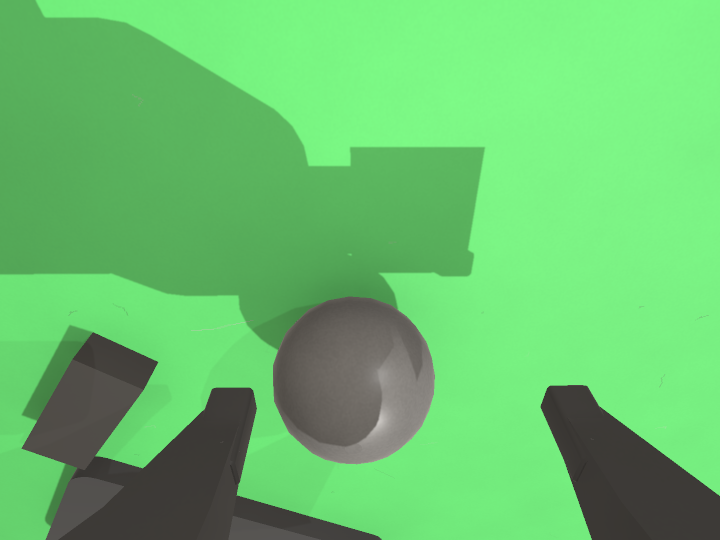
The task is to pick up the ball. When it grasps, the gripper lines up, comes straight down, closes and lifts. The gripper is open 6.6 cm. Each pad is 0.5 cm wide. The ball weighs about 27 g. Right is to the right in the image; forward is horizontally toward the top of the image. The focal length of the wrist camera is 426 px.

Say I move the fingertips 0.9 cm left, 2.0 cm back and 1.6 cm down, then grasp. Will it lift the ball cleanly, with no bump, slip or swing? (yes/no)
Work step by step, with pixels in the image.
Open fingertips: (243, 401) and (474, 399)
Their height above the table: 2.4 cm
Way in: clear.
The fingers overlap it by 2.0 cm from their tips.
Width at the pads: 4.2 cm
Once gripped, the pads press on it about 20° from head-on.
Weight: about 27 g
Center of mass: (353, 376), 0.8 cm horizontally from the middle of where it's gripped
The pads can hold that.
Answer: yes

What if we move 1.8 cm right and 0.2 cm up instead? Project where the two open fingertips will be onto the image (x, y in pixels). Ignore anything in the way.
(336, 406) and (628, 404)

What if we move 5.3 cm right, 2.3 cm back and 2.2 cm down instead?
(454, 390) and (671, 388)
